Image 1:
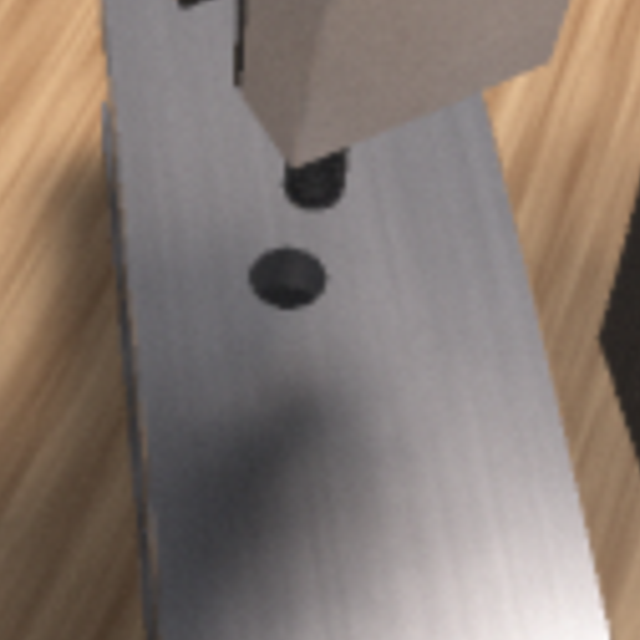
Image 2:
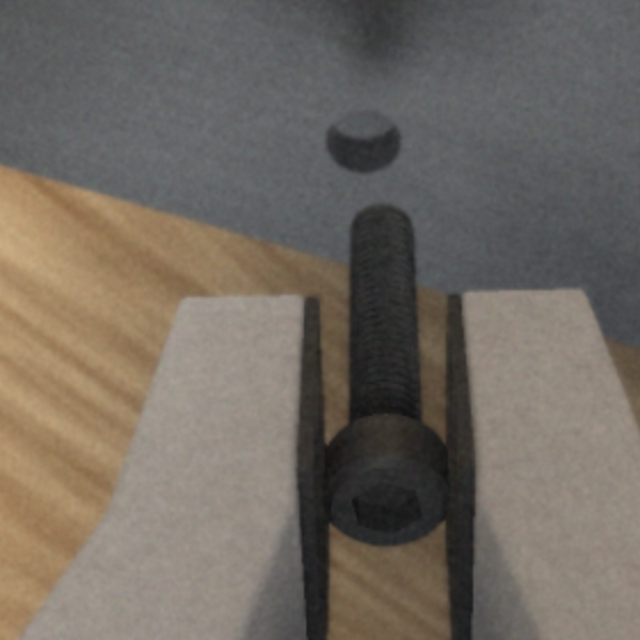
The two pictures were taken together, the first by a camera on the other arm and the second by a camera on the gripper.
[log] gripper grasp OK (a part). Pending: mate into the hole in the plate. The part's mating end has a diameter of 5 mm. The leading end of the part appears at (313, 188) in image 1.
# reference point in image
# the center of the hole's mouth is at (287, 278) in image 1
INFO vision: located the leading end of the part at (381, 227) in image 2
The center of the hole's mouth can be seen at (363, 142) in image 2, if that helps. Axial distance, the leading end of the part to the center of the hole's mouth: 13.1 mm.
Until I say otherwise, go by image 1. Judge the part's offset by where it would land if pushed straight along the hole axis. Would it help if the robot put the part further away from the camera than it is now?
Yes

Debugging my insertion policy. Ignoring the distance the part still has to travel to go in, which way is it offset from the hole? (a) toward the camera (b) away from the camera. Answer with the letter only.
a
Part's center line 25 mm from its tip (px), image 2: (386, 471)
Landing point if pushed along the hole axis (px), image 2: (379, 134)
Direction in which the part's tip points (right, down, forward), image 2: [-0.02, -0.50, 0.87]
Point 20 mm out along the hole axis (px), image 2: (364, 293)
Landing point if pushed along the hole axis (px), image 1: (303, 286)
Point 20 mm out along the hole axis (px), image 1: (302, 122)

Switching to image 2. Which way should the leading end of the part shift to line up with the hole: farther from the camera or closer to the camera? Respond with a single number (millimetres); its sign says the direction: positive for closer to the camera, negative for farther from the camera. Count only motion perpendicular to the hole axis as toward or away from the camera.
-0.7
